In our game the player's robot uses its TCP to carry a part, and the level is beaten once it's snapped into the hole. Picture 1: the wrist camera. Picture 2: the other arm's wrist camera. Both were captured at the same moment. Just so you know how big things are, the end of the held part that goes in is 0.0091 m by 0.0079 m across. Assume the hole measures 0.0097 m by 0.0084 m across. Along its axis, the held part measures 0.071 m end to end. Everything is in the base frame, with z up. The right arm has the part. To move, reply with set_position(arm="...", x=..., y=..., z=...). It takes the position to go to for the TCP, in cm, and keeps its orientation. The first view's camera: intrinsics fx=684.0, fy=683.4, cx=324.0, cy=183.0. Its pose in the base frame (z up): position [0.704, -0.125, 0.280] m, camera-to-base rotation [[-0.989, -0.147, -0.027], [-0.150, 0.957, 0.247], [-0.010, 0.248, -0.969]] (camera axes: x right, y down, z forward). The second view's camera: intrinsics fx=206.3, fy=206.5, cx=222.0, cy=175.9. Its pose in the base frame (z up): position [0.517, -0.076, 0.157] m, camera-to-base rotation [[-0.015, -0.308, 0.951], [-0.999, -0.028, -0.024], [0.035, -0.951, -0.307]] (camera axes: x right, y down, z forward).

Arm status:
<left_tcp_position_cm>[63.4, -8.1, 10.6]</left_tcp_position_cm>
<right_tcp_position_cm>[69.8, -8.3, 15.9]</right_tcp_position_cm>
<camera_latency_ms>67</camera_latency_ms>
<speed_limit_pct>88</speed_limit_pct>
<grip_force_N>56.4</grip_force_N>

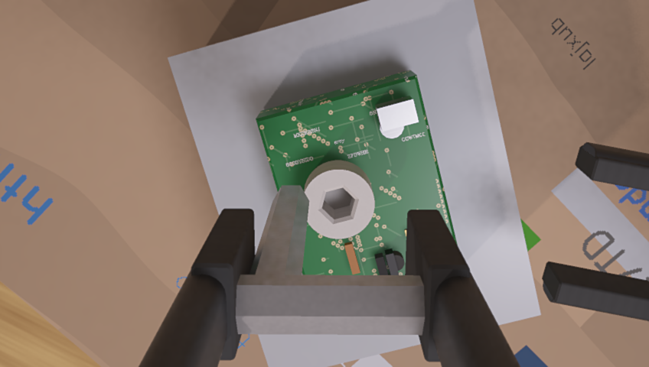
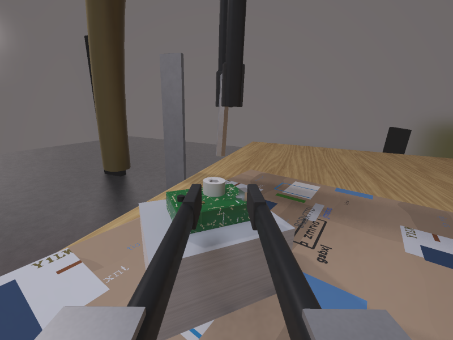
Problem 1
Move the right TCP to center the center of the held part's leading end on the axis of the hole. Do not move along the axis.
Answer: set_position(arm="right", x=68.5, y=-7.8, z=15.9)
